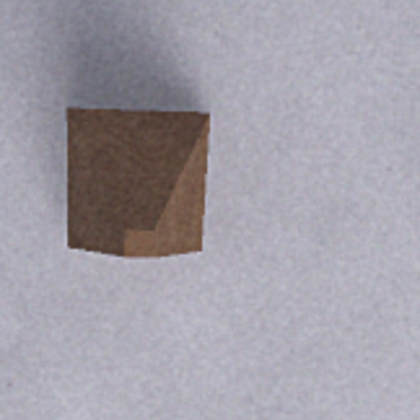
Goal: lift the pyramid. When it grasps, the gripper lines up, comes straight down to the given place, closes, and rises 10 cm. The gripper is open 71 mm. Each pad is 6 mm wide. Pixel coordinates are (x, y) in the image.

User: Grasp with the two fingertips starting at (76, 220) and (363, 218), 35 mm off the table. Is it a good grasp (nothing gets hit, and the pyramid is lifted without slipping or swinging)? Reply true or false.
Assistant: true
